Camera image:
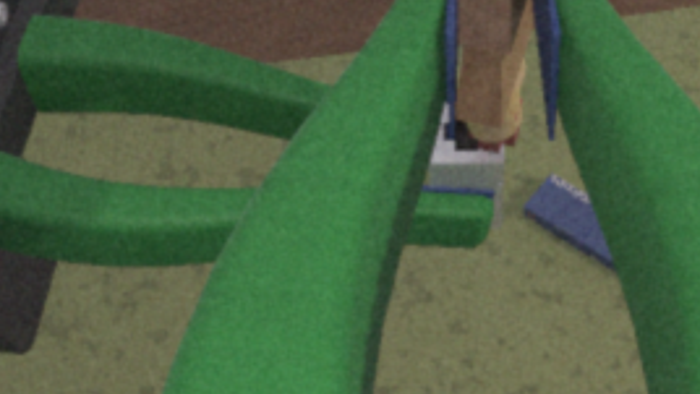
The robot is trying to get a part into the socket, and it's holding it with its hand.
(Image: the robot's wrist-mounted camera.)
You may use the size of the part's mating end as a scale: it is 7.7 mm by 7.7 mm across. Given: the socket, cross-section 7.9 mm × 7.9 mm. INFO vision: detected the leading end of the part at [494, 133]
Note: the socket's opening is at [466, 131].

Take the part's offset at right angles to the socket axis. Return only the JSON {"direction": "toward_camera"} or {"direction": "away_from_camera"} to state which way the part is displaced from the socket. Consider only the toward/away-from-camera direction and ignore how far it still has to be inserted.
{"direction": "toward_camera"}
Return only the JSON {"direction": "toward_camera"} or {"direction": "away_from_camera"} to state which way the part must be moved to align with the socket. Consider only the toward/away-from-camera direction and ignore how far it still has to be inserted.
{"direction": "away_from_camera"}
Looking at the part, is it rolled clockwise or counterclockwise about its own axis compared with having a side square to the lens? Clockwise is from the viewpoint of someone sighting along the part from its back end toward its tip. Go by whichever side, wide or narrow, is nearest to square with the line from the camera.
clockwise
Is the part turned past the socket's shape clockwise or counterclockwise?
clockwise
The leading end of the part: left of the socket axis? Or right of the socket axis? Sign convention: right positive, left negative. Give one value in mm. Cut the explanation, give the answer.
4.6
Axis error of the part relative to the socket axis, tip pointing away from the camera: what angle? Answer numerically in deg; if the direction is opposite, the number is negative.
0
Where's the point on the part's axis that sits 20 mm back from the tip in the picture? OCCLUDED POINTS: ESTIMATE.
[495, 56]
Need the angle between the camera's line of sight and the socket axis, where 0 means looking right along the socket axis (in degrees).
34
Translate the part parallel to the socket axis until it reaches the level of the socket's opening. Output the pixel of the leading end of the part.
[494, 149]
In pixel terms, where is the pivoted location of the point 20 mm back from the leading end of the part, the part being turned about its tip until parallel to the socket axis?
[495, 56]
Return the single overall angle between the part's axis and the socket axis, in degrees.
0
